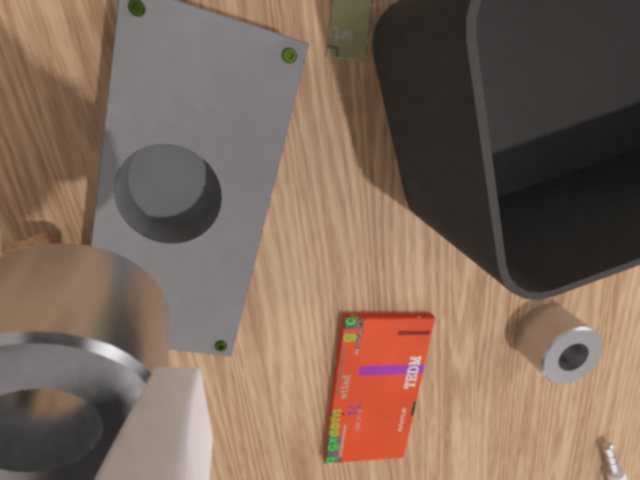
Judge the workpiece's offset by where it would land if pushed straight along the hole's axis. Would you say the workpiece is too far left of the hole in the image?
Yes

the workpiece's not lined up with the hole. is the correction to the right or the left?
to the right

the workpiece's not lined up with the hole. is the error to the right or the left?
to the left

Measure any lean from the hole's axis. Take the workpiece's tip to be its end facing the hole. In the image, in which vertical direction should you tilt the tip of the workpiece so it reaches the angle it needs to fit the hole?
Down

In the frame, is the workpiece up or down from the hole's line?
It's down from the line in the frame.

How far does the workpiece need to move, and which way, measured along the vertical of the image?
4.6 mm toward the top

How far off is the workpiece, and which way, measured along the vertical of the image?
4.6 mm toward the bottom

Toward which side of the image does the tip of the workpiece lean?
Left

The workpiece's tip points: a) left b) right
a
